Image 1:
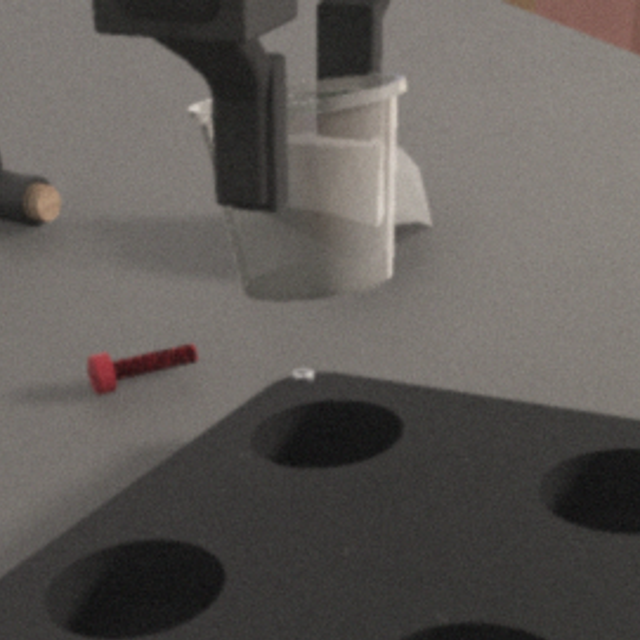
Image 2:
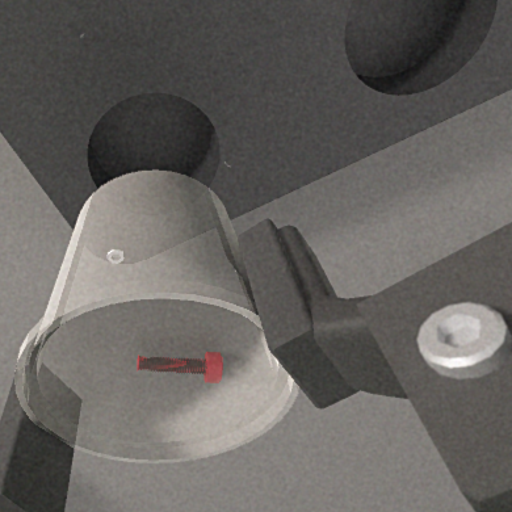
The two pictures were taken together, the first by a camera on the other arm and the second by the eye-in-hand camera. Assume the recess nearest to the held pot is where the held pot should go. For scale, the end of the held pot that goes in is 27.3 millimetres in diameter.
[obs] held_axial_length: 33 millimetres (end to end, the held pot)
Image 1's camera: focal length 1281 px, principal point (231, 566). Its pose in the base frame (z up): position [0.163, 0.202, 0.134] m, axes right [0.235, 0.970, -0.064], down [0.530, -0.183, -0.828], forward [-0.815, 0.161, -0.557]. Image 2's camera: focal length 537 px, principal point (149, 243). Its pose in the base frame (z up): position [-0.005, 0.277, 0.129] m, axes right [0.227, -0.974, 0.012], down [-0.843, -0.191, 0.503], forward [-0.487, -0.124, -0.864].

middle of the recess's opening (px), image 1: (326, 432)
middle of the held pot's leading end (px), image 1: (317, 281)
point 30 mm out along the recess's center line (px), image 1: (312, 283)
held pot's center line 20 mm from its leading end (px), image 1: (304, 168)
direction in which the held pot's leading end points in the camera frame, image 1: [0.14, 0.90, 0.42]
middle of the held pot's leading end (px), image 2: (153, 235)
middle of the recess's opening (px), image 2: (153, 158)
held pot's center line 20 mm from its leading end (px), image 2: (155, 319)
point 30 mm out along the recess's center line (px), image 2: (162, 230)
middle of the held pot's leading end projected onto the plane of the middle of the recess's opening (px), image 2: (146, 163)
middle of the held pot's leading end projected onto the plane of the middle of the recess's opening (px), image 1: (330, 428)
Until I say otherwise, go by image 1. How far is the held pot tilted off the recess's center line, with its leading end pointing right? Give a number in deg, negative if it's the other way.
1.3
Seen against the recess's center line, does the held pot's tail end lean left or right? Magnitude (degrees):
1.3° left
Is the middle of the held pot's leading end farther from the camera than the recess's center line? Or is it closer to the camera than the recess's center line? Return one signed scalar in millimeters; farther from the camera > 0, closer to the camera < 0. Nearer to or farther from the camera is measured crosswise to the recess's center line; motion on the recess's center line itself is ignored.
1.9
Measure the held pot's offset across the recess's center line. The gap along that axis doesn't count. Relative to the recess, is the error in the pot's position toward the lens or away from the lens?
Away from the lens
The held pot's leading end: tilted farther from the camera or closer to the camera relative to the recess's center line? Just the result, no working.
closer
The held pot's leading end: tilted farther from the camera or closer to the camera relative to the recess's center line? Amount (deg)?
6.4° closer
